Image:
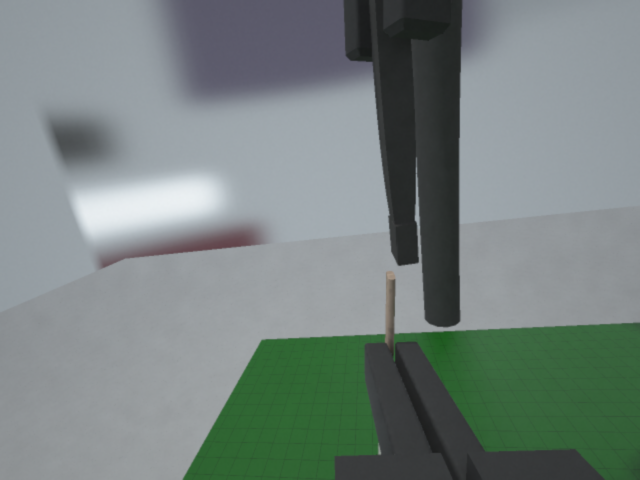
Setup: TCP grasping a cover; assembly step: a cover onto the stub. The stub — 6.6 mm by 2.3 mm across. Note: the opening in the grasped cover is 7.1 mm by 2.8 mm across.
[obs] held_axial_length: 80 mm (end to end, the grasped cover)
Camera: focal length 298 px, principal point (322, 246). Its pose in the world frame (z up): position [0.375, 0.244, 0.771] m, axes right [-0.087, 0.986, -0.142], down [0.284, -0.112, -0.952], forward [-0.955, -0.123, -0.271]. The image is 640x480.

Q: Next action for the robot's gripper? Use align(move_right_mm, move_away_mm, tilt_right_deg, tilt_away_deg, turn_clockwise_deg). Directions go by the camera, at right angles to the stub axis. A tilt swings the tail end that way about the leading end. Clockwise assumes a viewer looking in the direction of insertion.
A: align(-4.1, -10.4, 5, 7, 4)

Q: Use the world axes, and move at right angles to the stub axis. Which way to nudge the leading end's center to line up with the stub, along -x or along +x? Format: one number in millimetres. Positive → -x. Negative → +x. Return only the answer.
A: -9.6

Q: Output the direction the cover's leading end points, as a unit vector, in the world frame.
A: [-0.14, 0.02, -0.99]

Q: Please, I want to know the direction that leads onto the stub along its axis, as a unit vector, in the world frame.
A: [-0.02, -0.09, -1.00]

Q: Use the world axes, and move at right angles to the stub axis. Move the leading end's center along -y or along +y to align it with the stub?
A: -y

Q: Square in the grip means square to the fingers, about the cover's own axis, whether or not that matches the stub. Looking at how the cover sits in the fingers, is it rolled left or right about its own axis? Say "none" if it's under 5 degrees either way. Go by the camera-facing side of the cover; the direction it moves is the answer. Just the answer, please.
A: Left
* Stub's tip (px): (390, 275)
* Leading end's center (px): (404, 257)
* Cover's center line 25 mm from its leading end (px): (399, 183)
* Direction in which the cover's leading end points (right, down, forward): [0.17, 0.90, 0.40]
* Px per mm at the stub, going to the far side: 1.3
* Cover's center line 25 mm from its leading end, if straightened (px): (407, 181)
